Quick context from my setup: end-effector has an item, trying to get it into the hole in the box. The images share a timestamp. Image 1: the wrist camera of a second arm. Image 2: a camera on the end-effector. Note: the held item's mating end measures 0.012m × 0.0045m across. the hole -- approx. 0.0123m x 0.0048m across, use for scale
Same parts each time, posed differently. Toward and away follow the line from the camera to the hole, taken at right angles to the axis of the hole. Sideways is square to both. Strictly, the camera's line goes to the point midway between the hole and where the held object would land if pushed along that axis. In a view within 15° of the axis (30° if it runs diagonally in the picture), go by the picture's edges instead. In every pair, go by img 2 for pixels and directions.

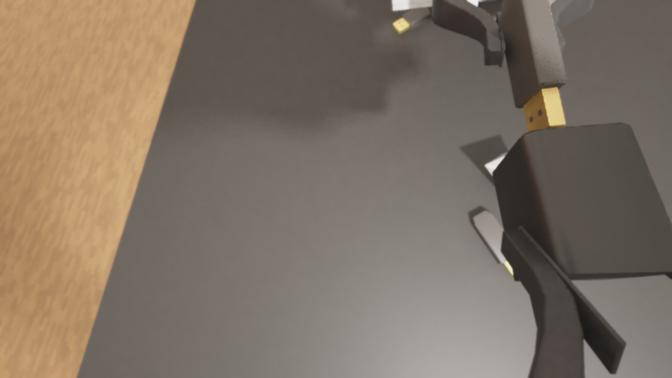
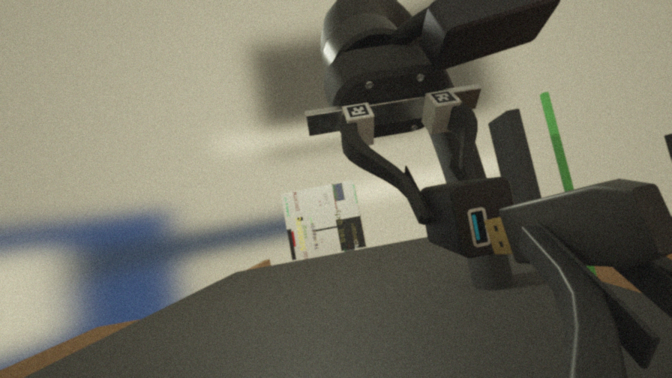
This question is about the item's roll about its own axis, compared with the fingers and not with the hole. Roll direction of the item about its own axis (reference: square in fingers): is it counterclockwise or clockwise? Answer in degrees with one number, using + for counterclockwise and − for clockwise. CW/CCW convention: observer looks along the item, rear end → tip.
11

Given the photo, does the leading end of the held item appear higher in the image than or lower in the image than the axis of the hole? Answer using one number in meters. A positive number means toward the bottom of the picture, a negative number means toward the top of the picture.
0.002
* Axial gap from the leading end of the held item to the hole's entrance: 0.009 m

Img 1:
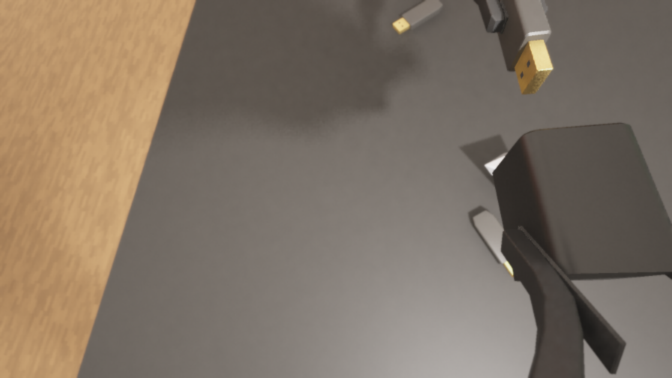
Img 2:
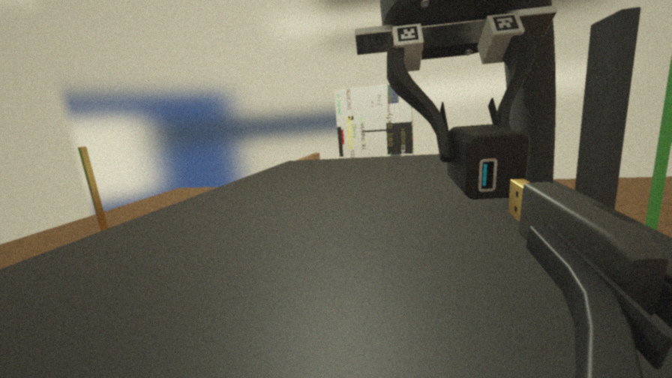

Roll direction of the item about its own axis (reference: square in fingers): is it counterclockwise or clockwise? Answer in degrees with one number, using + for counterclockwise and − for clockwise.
0

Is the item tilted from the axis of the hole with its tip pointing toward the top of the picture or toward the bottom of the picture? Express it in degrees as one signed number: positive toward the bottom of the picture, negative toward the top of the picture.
0

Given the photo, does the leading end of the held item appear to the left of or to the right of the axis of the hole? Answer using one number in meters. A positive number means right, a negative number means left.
0.000
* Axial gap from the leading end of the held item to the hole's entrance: 0.026 m

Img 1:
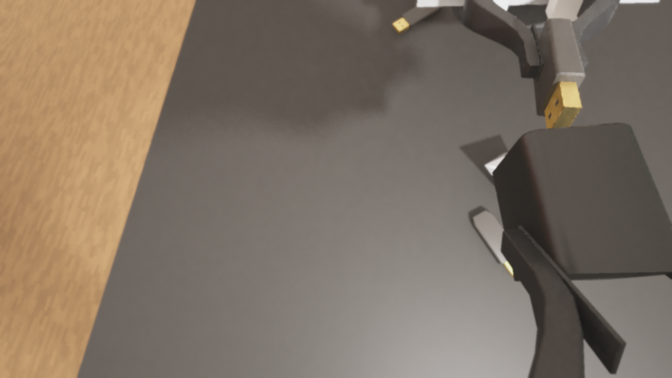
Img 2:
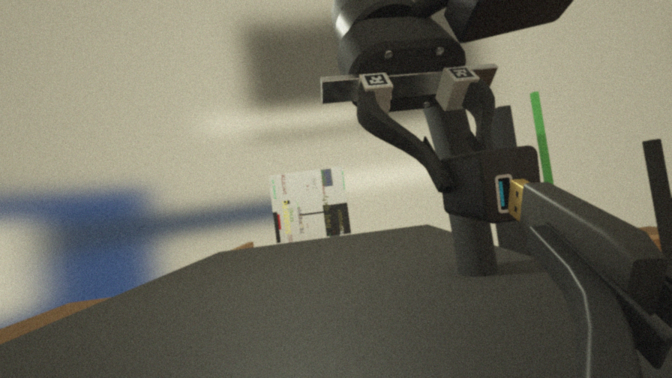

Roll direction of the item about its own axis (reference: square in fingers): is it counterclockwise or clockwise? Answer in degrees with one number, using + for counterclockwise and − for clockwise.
0

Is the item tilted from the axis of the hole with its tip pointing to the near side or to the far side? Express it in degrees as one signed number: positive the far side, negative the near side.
12

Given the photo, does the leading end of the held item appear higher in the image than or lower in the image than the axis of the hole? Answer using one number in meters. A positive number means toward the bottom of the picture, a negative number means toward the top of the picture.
0.000
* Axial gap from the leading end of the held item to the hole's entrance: 0.011 m

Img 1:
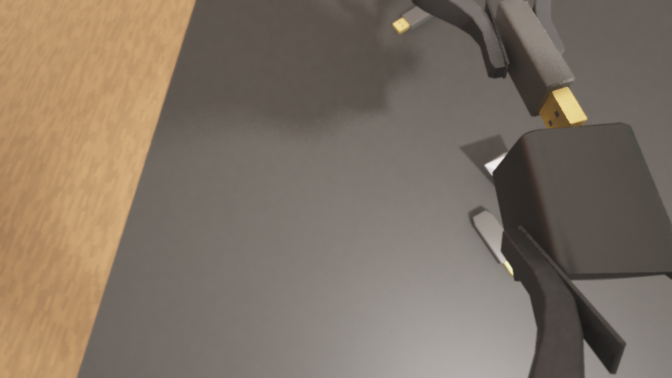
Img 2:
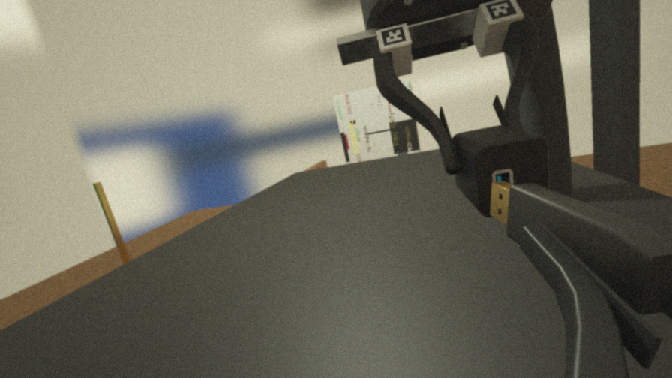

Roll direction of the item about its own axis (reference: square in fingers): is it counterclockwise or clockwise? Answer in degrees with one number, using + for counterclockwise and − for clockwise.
0

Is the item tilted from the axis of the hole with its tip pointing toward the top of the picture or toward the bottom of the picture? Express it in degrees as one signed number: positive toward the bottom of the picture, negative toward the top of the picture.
2

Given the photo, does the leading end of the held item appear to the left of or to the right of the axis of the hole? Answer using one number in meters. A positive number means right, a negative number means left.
-0.005
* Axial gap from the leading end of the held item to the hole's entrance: 0.007 m

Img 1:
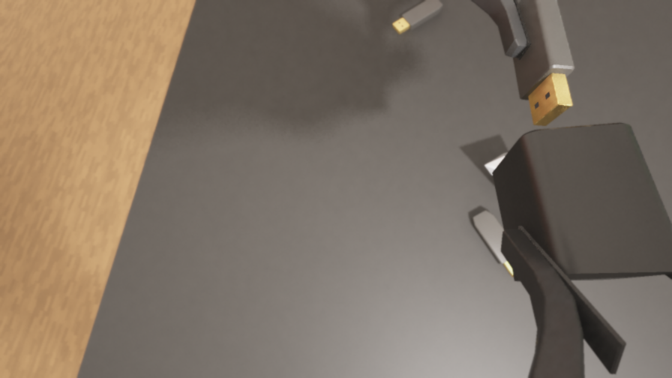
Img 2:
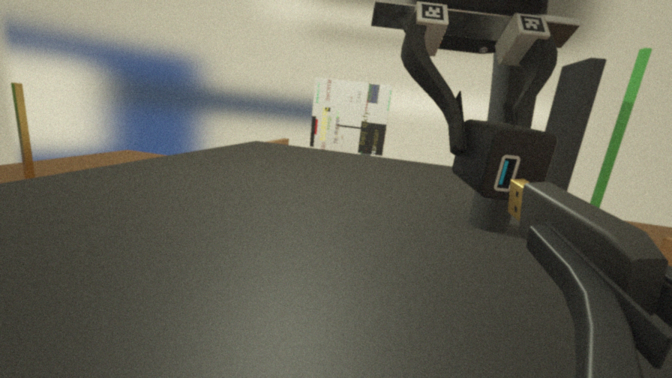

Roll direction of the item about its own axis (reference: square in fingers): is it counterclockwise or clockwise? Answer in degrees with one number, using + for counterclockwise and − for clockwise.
0

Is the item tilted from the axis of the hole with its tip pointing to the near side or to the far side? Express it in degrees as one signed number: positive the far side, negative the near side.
4

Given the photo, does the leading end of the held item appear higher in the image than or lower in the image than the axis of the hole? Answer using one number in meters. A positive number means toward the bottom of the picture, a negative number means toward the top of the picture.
0.005
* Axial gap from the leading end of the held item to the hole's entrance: 0.016 m

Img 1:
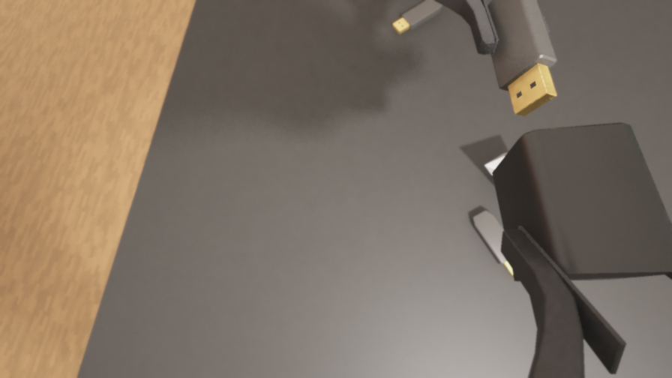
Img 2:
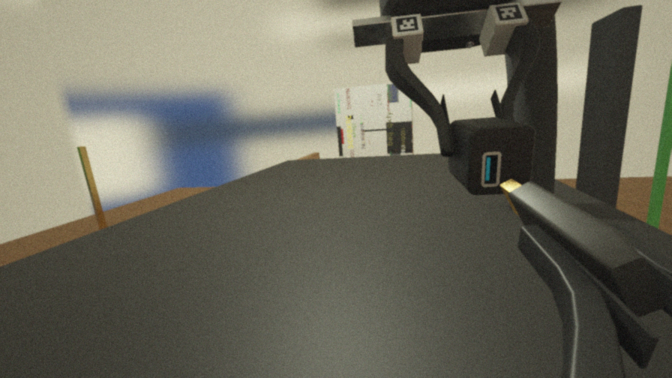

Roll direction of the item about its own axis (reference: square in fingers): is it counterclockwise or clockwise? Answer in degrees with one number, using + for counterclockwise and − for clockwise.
28

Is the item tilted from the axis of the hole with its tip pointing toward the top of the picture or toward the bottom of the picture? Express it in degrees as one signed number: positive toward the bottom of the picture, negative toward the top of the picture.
0
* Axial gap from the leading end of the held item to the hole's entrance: 0.020 m
